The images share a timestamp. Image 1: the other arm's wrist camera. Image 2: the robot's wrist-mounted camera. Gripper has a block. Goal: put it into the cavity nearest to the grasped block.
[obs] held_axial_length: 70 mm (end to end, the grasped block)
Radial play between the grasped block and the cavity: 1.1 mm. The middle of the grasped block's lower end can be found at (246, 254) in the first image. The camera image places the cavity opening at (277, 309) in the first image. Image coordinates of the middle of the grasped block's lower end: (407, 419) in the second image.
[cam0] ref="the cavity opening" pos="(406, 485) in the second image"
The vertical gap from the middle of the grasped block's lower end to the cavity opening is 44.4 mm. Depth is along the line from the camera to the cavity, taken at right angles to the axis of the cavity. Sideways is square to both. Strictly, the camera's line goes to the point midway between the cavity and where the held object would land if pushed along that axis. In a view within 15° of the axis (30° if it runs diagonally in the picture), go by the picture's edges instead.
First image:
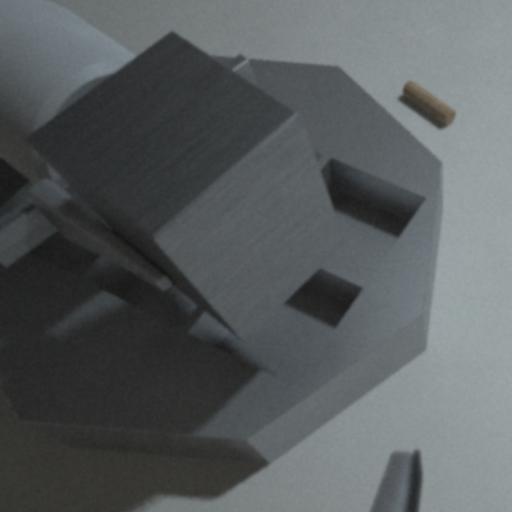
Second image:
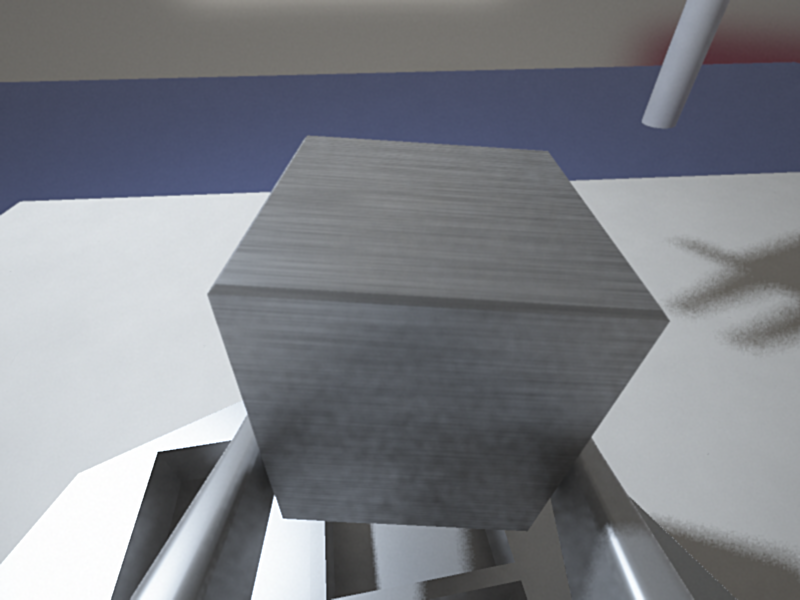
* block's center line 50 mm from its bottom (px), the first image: (193, 171)
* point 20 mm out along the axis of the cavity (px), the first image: (265, 287)
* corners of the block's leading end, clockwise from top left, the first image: (149, 264), (248, 177), (342, 244), (245, 340)
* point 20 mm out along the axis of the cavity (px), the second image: (406, 458)
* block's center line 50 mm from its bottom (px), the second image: (422, 286)
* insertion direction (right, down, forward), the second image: [0.01, 0.76, 0.65]
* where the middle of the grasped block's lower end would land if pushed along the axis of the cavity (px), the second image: (406, 487)
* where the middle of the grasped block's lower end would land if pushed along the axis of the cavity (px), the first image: (275, 309)
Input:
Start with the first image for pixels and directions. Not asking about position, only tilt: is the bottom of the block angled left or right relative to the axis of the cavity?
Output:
right
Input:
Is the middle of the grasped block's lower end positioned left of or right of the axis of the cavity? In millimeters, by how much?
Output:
left, 1 mm
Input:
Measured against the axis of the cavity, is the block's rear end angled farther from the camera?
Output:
no
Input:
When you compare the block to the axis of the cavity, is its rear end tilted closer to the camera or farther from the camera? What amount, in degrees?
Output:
closer, 2°
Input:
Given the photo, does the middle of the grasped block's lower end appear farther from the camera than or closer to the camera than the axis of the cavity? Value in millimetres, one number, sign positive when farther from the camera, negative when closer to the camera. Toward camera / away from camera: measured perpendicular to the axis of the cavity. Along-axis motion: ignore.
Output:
1
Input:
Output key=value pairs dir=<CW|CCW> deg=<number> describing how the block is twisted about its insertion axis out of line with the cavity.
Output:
dir=CW deg=11
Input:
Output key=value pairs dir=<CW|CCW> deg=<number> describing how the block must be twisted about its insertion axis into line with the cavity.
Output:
dir=CCW deg=11
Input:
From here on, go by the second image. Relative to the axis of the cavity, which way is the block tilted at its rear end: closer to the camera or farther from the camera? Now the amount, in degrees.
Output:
0°
